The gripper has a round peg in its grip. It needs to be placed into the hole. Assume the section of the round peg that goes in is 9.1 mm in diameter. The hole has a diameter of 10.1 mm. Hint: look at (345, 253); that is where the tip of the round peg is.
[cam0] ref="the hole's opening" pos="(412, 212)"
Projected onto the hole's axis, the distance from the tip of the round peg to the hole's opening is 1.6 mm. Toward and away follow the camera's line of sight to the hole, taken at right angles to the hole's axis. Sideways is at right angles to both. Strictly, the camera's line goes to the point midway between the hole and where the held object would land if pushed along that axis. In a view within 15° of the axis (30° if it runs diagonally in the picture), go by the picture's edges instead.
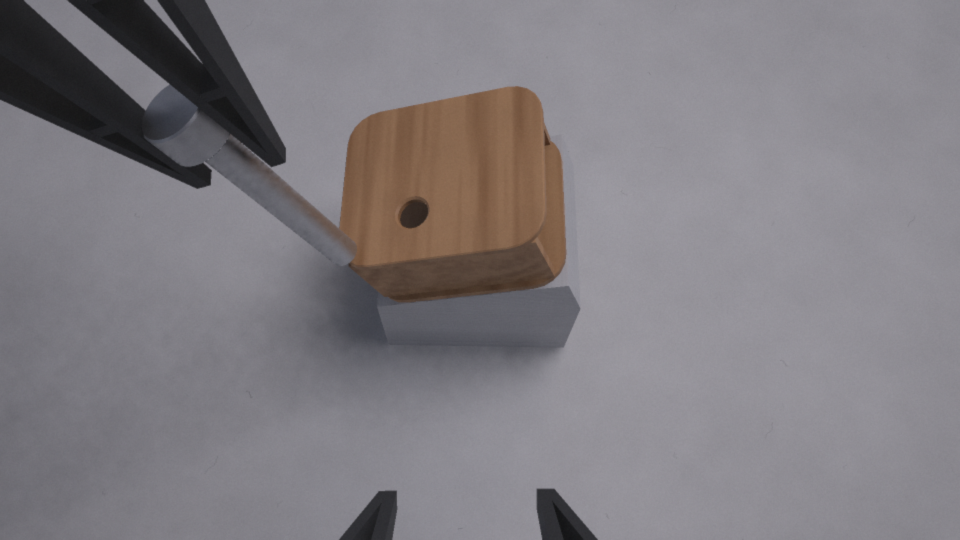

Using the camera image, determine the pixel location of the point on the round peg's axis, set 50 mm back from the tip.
(238, 164)

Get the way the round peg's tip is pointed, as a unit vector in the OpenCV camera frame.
[0.38, 0.42, 0.83]

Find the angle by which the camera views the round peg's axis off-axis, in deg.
43°

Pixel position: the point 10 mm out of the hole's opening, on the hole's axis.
(398, 197)

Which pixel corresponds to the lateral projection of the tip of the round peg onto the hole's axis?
(410, 210)

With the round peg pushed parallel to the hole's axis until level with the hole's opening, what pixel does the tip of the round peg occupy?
(348, 255)

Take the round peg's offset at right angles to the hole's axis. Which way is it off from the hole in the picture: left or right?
Left

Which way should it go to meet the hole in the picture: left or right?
Right

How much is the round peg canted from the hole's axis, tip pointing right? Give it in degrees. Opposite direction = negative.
1

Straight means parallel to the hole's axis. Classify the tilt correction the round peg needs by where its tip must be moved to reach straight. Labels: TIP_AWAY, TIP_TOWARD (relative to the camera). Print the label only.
TIP_AWAY

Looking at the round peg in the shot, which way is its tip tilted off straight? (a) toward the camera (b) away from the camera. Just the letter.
a

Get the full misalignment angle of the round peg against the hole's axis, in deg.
5°
